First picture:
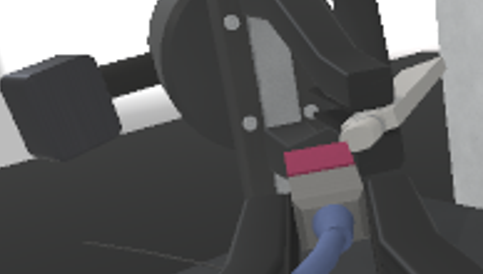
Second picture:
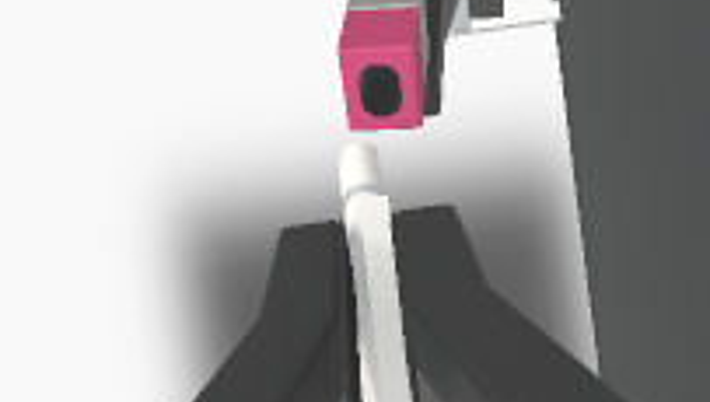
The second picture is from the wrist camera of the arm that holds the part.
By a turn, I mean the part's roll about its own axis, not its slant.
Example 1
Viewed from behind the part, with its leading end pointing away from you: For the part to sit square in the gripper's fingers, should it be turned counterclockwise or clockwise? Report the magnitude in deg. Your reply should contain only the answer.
Counterclockwise, 14°
